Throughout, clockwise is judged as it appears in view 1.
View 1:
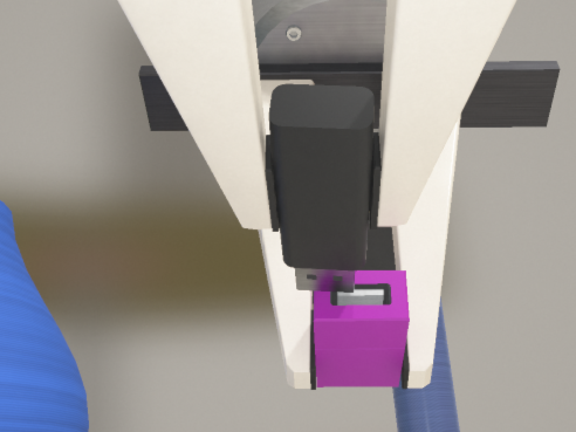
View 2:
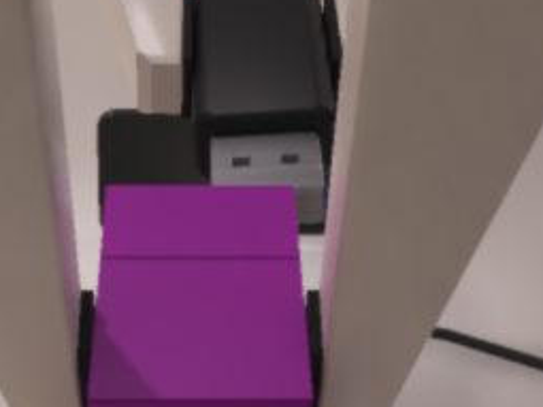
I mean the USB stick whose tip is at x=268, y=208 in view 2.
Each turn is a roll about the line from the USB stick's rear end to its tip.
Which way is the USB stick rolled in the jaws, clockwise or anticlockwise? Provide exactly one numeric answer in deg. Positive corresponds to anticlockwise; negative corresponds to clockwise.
-5

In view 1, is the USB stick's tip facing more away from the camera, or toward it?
Away
